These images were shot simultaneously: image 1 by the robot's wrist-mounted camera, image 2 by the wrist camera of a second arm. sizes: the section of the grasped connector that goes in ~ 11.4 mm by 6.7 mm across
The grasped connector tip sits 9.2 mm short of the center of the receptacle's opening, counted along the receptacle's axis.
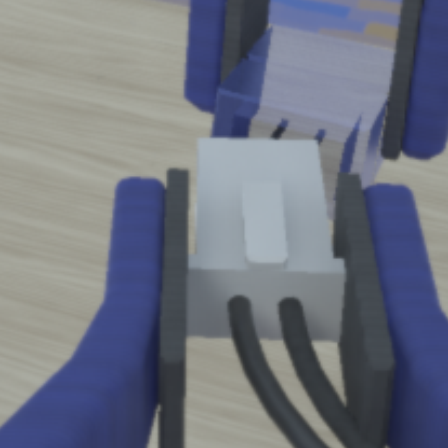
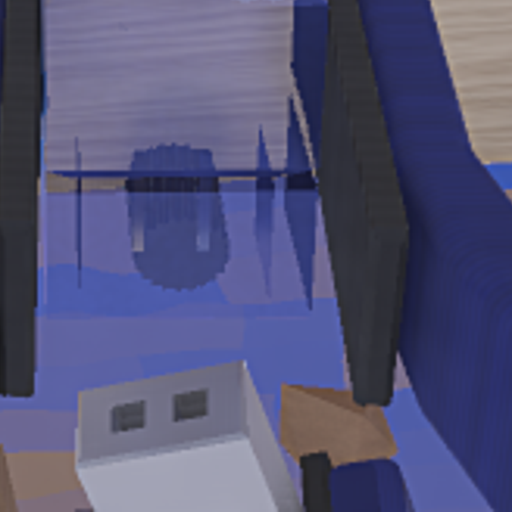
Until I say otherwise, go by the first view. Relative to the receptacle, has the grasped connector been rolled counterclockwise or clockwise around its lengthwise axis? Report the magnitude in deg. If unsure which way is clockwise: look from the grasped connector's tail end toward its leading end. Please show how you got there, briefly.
Across its leading end, its midline runs from (197, 165) to (314, 168)
Matched to the receptacle, that would run from (197, 160) to (314, 173)
So it's rolled about 6° counterclockwise
Final answer: counterclockwise, 6 degrees
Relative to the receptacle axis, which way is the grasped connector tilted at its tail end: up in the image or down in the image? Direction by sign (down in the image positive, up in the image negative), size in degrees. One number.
+7
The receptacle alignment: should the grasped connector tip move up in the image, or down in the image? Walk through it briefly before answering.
Leading end at (255, 166), receptacle at (283, 158)
Gap along the axis ≈ 9.2 mm
Pushed straight in, it lands at (280, 131)
Its miss has a component of 27.0 px up in the image
Scale that way ≈ 8.76 px/mm
Offset = 27.0 / 8.76 = 3.1 mm
Final answer: down
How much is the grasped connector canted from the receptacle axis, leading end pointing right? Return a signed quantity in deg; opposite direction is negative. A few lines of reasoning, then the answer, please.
Leading end at (255, 166)
20 mm back along its center line: (263, 293)
If it were straight, that would be at (190, 261)
The difference has a component of 71.5 px right
At about 11.56 px/mm, that's 71.5 / 11.56 = 6.2 mm
Its tail end leans asin(6.2 / 20) = 18° that way, so its leading end points left
Final answer: -18
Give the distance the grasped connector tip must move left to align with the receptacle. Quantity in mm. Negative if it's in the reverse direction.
-0.5
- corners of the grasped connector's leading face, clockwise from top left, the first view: (197, 136), (316, 138), (312, 197), (196, 193)
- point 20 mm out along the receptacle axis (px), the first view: (226, 245)
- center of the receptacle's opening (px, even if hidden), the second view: (170, 266)
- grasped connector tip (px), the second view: (159, 411)
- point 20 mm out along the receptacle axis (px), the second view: (164, 507)
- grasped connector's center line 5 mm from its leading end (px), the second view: (181, 463)
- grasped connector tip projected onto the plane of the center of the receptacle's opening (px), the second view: (161, 295)
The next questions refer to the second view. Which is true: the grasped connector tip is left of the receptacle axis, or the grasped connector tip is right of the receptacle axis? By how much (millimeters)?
left, 0.5 mm
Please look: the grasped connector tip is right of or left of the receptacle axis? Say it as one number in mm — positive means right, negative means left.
-0.5
